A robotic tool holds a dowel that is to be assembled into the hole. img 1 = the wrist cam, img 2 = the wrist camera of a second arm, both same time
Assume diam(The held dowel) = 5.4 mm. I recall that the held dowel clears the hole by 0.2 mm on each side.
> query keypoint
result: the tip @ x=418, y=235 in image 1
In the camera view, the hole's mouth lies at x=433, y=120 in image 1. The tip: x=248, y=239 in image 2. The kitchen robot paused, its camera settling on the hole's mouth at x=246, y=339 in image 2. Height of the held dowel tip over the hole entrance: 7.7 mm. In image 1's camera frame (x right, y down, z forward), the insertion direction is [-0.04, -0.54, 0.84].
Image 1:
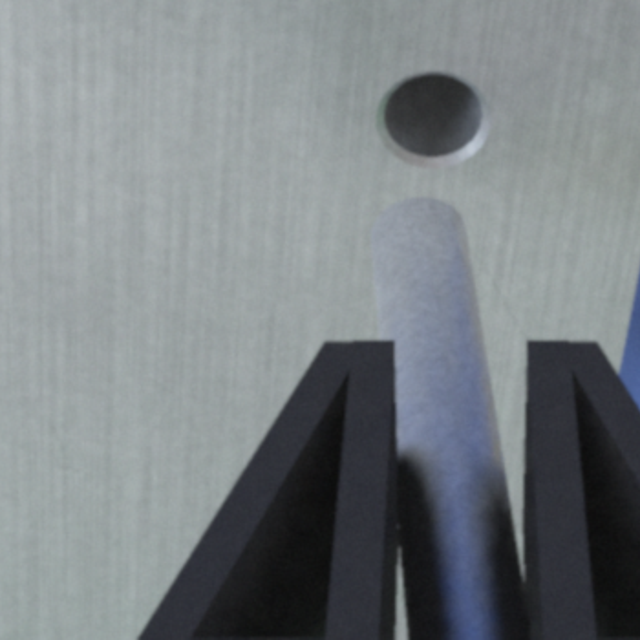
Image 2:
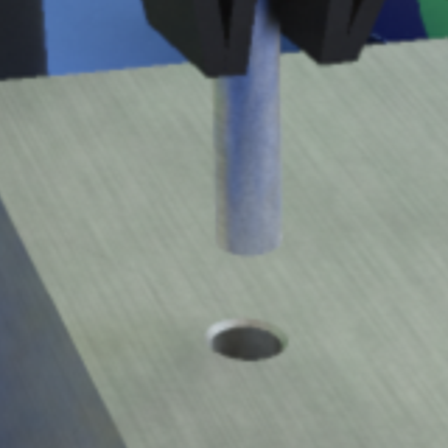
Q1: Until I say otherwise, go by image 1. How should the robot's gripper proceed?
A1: Swing the dowel's back end 3° left, pivoting on its tip. Move the dowel 1.1 mm right and 2.8 mm to the near side. Then guide it straight in.
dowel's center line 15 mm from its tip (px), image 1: x=441, y=418
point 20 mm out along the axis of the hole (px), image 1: x=442, y=334
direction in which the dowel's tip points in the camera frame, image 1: [-0.10, -0.56, 0.83]
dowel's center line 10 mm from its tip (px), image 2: x=246, y=130
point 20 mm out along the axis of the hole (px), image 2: x=259, y=120
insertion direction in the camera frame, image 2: [-0.02, 0.87, 0.49]
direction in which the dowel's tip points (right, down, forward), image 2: [0.04, 0.87, 0.49]
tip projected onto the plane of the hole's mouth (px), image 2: x=244, y=321
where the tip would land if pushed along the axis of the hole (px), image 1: x=416, y=159
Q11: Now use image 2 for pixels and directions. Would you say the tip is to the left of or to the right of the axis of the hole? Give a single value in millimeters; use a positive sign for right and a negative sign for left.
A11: -0.3
